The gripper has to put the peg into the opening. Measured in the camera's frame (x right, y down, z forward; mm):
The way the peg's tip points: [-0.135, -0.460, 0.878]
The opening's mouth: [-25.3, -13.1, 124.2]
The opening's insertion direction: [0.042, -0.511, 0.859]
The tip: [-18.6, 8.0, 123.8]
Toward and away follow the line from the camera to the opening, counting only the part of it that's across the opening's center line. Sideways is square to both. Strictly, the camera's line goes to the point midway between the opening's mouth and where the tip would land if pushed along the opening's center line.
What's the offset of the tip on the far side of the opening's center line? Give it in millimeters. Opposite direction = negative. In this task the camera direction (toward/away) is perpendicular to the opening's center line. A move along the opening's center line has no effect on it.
14
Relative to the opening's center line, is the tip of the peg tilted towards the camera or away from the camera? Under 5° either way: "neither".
away
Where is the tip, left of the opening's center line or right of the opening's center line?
right
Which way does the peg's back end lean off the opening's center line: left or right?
right
